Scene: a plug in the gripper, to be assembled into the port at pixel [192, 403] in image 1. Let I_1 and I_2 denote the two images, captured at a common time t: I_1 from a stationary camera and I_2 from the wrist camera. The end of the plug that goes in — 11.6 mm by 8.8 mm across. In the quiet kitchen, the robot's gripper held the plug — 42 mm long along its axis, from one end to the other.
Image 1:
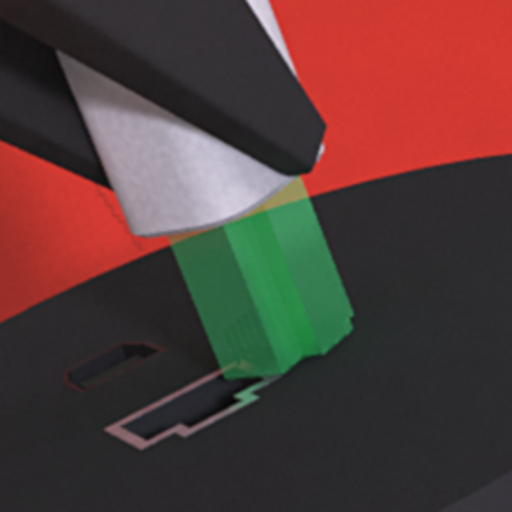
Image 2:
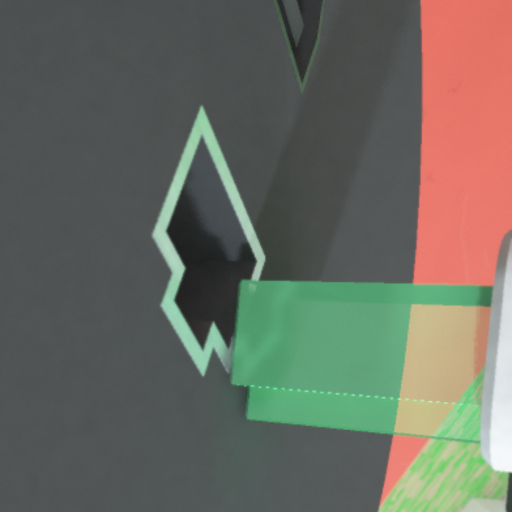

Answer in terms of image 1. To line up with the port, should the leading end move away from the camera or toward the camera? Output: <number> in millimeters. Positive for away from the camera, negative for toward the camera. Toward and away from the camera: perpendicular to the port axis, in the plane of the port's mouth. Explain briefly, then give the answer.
Image 1: leading end at [291, 348], port at [192, 403]
Image 2: leading end at [264, 339], port at [215, 247]
Let g be the gap along the axis, d the offset away from image 1's camera, and s the offset to the right in image 1
s ≈ 9.9 mm
In image 1 it looks 1.2 mm out along the axis: 0.95 g + 0.32 d - 0.01 s = 1.2
In image 2 it looks 6.1 mm across the axis (down is positive): -0.58 d + 0.82 s = 6.1
Solving: g = 0.2 mm, d = 3.5 mm
Answer: -3.5

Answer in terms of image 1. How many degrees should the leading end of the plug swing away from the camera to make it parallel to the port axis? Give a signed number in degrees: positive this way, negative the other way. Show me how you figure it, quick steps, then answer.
Leading end at [291, 348]
20 mm back along its center line: [209, 143]
If it were straight, that would be at [210, 143]
The difference has a component of 0.7 px away from the camera
At about 2.65 px/mm, that's 0.7 / 2.65 = 0.3 mm
Its tail end leans asin(0.3 / 20) = 1° that way, so its leading end points toward the camera
Answer: 1

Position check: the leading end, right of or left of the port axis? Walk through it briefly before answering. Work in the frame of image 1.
Leading end at [291, 348], port at [192, 403]
Gap along the axis ≈ 0.2 mm
Pushed straight in, it lands at [291, 350]
Its miss has a component of 112.2 px right
Scale that way ≈ 11.33 px/mm
Offset = 112.2 / 11.33 = 9.9 mm
Answer: Right

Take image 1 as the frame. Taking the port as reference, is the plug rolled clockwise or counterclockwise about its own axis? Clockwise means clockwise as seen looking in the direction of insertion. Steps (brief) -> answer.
Across its leading end, its midline runs from [254, 352] to [328, 344]
Matched to the port, that would run from [271, 341] to [311, 355]
So it's rolled about 28° counterclockwise
Answer: Counterclockwise
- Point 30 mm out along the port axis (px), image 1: [63, 88]
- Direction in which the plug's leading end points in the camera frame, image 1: [0.35, 0.88, 0.32]
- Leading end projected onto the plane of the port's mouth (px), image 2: [261, 339]
